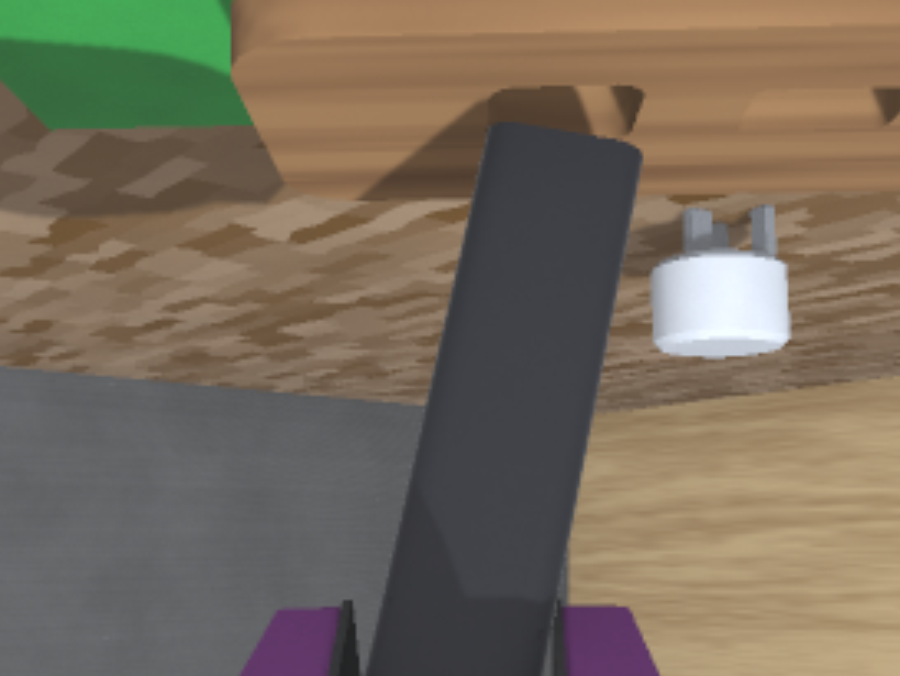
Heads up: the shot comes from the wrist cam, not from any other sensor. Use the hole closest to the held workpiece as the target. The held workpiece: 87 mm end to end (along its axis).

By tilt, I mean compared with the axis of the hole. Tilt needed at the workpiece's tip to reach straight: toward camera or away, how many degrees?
Toward, 7°
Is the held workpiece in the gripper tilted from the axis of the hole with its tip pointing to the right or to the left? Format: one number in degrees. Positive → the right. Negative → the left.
12
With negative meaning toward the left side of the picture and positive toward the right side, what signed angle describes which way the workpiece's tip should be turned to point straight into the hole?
-12°
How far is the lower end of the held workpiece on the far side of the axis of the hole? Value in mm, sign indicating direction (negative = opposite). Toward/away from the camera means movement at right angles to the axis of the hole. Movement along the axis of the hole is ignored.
-4.3
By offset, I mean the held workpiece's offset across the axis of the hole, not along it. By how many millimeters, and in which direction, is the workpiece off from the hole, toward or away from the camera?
4.3 mm toward the camera
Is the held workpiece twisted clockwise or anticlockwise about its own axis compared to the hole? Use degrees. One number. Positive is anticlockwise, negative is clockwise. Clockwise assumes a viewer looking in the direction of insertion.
3
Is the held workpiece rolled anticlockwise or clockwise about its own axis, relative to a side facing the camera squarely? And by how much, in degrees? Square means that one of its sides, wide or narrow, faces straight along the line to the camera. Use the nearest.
anticlockwise, 3°
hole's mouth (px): (562, 115)
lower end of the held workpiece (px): (562, 165)
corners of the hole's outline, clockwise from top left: (488, 87), (649, 84), (628, 140), (486, 143)
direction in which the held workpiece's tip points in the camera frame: [0.22, -0.95, 0.22]
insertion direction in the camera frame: [-0.01, -0.99, 0.14]
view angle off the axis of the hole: 69°
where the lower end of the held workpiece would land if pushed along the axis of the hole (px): (561, 101)
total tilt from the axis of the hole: 14°
